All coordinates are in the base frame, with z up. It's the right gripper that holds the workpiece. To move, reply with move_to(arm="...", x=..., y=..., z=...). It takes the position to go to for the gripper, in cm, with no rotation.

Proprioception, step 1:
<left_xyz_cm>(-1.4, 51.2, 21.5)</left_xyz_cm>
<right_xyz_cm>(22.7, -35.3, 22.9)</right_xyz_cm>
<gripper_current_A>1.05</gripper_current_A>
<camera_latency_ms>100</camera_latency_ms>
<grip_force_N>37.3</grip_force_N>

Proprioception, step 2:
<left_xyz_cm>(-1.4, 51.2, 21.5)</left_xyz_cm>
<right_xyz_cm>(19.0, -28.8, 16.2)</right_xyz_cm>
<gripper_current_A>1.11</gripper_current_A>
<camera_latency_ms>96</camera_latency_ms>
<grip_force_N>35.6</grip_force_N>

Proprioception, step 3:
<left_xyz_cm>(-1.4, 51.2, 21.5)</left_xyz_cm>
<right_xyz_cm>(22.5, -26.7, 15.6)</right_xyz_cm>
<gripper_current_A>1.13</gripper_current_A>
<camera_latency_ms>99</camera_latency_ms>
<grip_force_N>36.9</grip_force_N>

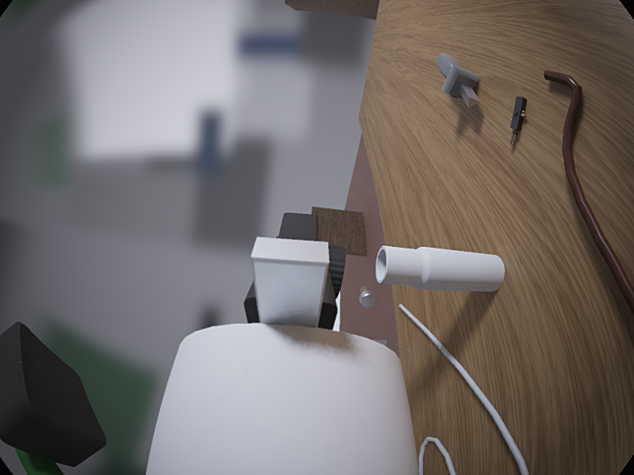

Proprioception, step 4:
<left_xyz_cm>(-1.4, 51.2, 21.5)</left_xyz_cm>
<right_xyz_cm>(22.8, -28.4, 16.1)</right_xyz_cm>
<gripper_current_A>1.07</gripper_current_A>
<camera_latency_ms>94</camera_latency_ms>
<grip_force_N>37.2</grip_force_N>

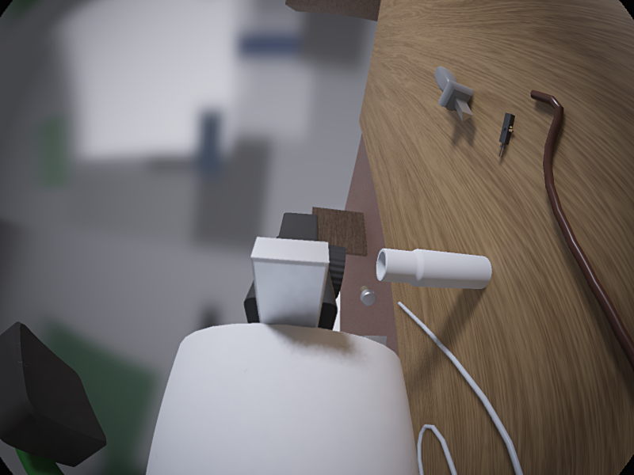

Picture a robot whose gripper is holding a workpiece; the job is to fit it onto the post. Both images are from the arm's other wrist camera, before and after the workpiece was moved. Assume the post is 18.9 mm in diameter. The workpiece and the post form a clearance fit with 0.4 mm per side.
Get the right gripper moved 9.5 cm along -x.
move_to(arm="right", x=13.3, y=-28.4, z=16.1)
